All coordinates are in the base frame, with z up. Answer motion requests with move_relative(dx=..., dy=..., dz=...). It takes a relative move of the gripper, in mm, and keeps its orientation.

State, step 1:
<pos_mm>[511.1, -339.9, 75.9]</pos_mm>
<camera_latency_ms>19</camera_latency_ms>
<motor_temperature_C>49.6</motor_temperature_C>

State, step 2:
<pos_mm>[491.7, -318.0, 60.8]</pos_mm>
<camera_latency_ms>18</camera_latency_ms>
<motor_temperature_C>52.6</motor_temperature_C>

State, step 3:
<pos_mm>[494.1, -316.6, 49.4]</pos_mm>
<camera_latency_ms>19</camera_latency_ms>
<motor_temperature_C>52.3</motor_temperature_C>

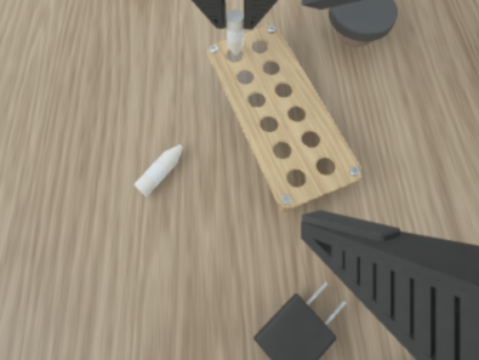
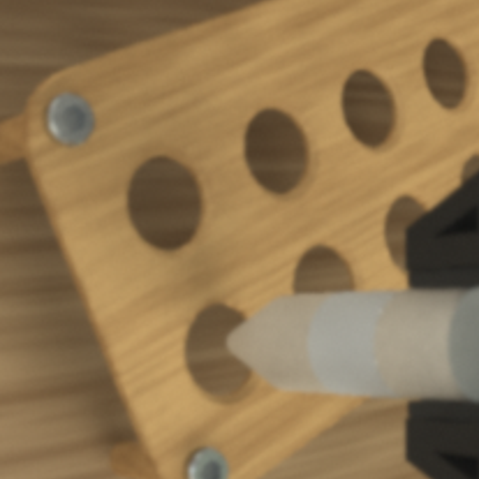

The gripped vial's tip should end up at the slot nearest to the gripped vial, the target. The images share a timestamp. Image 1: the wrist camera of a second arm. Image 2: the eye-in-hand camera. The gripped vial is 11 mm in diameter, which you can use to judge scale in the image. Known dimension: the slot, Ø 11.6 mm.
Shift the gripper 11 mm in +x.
move_relative(dx=11.0, dy=0.0, dz=0.0)
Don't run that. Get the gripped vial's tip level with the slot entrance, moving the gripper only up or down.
move_relative(dx=0.0, dy=0.0, dz=-1.8)
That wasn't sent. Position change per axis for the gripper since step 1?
[-17.0, 23.3, -26.5]
